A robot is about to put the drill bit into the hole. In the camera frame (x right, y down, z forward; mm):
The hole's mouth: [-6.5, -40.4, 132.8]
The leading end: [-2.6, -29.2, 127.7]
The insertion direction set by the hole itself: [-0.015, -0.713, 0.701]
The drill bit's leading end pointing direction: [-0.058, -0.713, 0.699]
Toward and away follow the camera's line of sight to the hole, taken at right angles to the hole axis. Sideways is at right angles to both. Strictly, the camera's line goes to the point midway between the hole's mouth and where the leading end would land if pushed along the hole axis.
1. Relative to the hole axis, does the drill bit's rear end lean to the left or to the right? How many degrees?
right, 2 deg
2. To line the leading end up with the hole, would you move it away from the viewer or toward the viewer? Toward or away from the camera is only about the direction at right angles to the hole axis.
toward
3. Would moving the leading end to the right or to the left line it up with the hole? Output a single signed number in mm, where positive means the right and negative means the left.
-4
